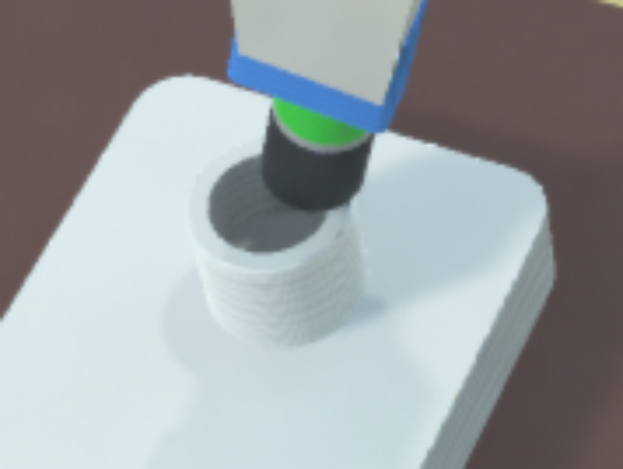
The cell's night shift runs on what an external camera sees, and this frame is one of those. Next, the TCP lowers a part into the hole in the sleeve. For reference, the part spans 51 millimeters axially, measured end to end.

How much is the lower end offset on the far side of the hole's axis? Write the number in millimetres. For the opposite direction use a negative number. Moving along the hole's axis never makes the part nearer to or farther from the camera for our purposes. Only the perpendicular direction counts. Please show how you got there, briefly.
Lower end at (312, 167), hole at (269, 202)
Gap along the axis ≈ 1.8 mm
Pushed straight in, it lands at (314, 175)
Its miss has a component of 16.3 px to the far side
Scale that way ≈ 5.91 px/mm
Offset = 16.3 / 5.91 = 2.8 mm
=> 2.8
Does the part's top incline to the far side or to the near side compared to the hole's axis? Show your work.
Lower end at (312, 167)
10 mm back along its center line: (321, 129)
If it were straight, that would be at (303, 123)
The difference has a component of 8.3 px to the near side
At about 5.94 px/mm, that's 8.3 / 5.94 = 1.4 mm
Its top leans asin(1.4 / 10) = 8° that way, so its lower end points to the far side
=> near side
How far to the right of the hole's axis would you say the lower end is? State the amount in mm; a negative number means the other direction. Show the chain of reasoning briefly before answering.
Lower end at (312, 167), hole at (269, 202)
Gap along the axis ≈ 1.8 mm
Pushed straight in, it lands at (314, 175)
Its miss has a component of 49.5 px right
Scale that way ≈ 7.47 px/mm
Offset = 49.5 / 7.47 = 6.6 mm
=> 6.6
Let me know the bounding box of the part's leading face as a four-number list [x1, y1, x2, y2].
[259, 123, 365, 213]
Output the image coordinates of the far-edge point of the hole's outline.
(259, 154)
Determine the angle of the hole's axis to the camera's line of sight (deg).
37 degrees
